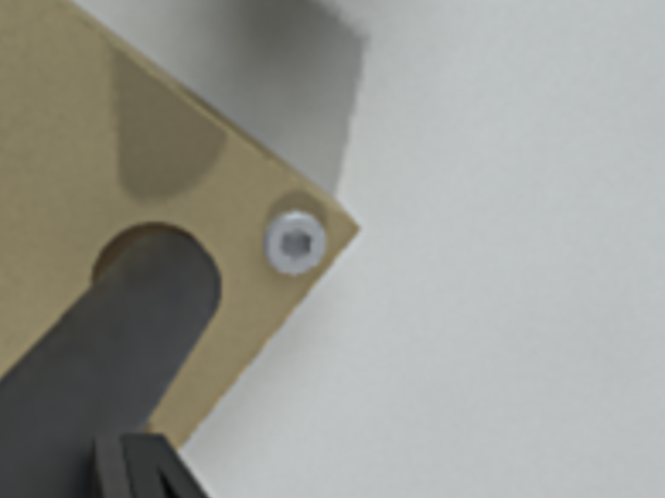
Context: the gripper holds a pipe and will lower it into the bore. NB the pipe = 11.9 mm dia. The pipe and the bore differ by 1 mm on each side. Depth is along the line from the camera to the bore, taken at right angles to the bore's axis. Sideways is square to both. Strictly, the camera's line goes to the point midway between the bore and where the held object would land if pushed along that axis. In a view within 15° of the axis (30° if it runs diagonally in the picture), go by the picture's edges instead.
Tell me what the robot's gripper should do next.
Swing the pipe's back end 12° right and 11° away from the camera, pivoting on its tip. Shift the pipe 1.2 mm left and 1.8 mm away from the camera. Then slide it straight in.

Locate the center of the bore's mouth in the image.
[152, 282]

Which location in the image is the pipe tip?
[166, 287]

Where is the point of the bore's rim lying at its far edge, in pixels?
[175, 335]

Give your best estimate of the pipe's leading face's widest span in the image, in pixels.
111 px

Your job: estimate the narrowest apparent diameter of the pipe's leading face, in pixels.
108 px

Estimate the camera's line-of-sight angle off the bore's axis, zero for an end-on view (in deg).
17°

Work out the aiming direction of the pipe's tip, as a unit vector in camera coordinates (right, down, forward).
[0.27, -0.28, 0.92]

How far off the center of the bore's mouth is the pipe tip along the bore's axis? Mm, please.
9.7 mm

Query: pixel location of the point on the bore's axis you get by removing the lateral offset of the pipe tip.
[162, 306]

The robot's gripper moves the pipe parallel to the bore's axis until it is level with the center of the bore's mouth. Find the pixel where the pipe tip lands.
[155, 264]

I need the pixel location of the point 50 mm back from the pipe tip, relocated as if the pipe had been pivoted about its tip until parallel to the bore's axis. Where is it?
[239, 448]
